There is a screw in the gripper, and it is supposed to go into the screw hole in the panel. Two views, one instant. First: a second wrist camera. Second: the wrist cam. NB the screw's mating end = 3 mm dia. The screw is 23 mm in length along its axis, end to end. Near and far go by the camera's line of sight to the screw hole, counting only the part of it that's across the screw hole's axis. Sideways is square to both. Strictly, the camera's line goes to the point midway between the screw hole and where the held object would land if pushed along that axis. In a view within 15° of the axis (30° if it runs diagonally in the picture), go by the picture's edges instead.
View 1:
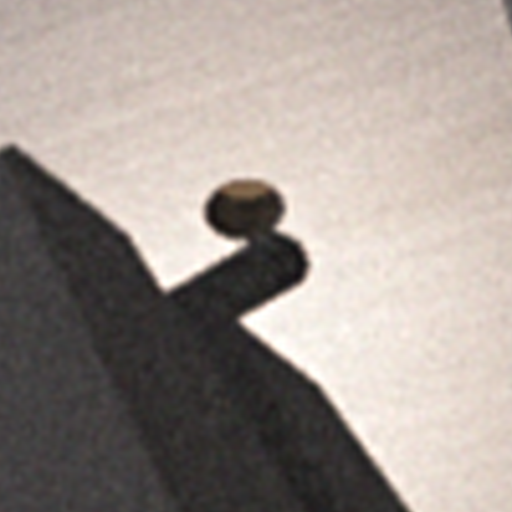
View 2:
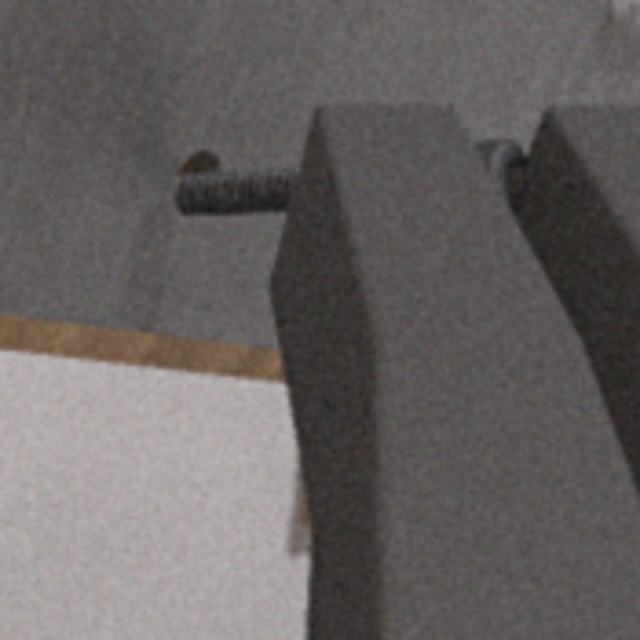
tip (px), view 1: [282, 259]
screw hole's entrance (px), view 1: [244, 210]
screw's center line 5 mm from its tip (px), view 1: [217, 296]
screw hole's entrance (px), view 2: [199, 174]
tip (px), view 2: [185, 195]
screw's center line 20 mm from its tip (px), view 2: [470, 180]
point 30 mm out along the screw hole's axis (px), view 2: [494, 380]
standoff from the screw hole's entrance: 2.0 mm
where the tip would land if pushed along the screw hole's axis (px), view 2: [170, 184]
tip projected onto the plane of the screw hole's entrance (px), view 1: [283, 236]
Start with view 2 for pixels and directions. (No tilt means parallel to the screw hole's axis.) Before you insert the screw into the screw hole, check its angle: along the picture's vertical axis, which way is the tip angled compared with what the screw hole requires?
Down
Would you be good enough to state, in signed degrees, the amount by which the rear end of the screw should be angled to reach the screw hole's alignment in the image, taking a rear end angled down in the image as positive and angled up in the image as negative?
+31°
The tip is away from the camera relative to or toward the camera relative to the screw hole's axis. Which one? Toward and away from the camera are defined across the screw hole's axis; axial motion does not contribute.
toward
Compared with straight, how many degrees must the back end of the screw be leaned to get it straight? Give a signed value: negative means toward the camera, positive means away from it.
-8°
